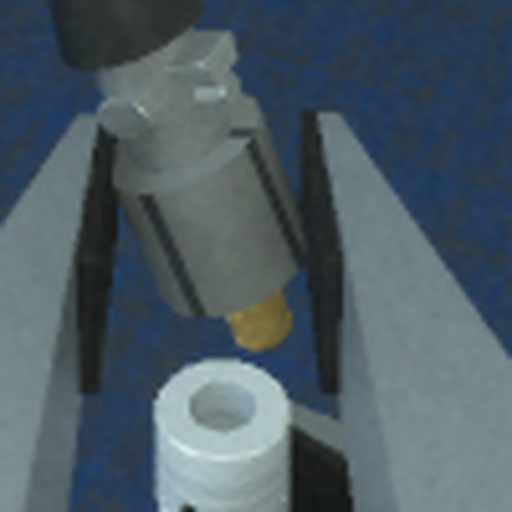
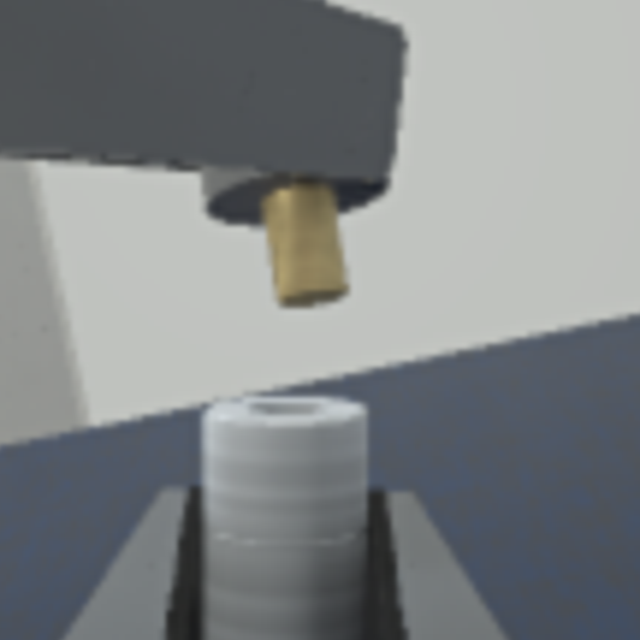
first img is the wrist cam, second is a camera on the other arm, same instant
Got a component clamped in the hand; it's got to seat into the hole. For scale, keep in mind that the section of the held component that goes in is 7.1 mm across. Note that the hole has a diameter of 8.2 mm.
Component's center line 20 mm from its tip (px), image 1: (204, 190)
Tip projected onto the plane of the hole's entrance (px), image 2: (312, 415)
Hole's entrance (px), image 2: (287, 408)
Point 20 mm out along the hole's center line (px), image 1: (222, 266)
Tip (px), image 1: (264, 328)
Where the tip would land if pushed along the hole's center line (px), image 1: (263, 405)
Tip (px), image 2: (313, 298)
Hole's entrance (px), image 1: (222, 405)
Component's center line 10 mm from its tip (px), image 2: (298, 200)
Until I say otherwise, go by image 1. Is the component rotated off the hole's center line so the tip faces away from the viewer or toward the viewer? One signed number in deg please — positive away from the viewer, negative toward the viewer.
-1
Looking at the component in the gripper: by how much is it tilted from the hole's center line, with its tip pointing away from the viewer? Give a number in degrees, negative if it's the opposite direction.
-1
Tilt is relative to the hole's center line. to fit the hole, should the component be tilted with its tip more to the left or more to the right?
left
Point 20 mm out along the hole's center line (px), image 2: (288, 205)
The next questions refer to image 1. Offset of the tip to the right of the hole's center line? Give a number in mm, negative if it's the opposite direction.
5
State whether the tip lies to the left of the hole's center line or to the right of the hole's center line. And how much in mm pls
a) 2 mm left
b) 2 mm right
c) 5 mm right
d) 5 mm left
c
